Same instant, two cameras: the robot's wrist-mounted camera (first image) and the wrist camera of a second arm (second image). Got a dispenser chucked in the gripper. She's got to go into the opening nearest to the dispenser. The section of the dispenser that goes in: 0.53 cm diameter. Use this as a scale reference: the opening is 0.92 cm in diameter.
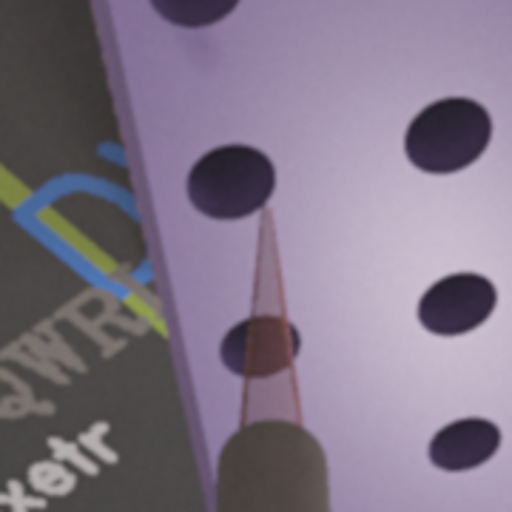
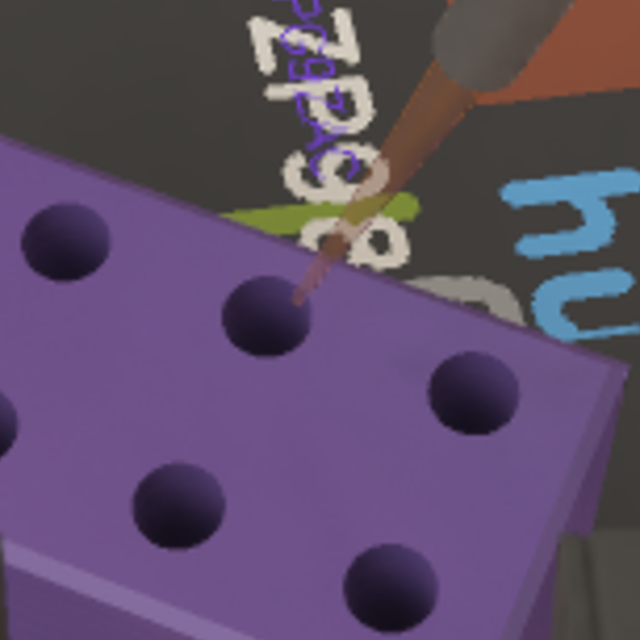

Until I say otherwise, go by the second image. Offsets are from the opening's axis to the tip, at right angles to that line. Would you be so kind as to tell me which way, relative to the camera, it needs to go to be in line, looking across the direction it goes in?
Away from the camera
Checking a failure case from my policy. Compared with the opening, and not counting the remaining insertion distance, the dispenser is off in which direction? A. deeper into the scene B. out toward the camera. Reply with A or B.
B
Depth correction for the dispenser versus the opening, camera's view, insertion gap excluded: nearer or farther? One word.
farther
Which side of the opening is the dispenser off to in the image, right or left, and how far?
Right, 2.9 mm
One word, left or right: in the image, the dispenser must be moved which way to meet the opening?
left
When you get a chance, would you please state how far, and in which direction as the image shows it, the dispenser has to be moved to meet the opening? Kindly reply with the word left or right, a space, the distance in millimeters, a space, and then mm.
left 2.9 mm
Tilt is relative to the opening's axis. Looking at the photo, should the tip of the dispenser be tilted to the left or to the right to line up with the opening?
To the right.
